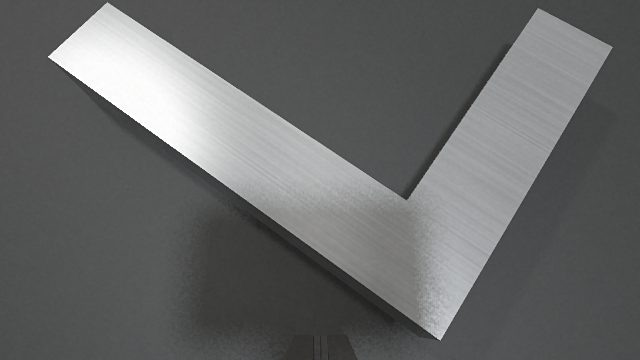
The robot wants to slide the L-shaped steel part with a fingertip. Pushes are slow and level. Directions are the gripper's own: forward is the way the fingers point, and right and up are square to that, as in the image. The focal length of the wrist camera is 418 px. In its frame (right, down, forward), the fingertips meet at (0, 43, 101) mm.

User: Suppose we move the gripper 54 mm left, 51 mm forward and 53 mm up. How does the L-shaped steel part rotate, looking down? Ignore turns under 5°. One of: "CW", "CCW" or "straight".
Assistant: CW
